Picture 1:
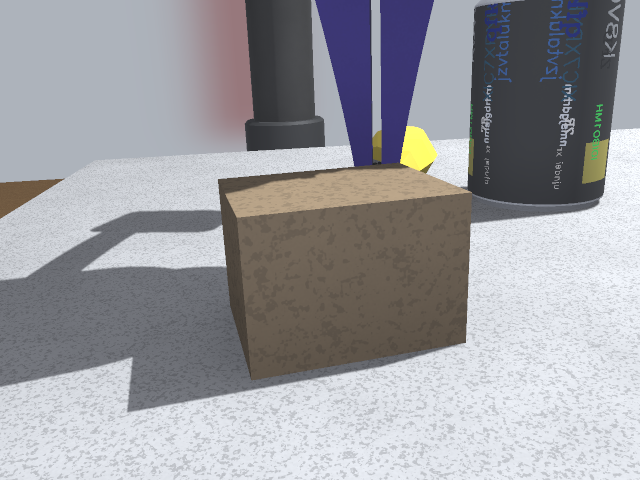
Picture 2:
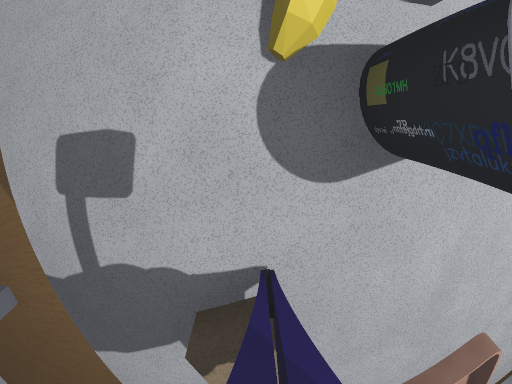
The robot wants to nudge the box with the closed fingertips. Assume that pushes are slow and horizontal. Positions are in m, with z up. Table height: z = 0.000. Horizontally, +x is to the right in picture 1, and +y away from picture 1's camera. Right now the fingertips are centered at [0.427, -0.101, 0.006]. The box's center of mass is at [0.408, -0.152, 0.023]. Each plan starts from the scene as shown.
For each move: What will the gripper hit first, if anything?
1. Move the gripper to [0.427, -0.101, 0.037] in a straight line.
Nothing
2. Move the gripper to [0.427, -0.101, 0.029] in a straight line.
Nothing
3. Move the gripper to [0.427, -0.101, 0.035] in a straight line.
Nothing
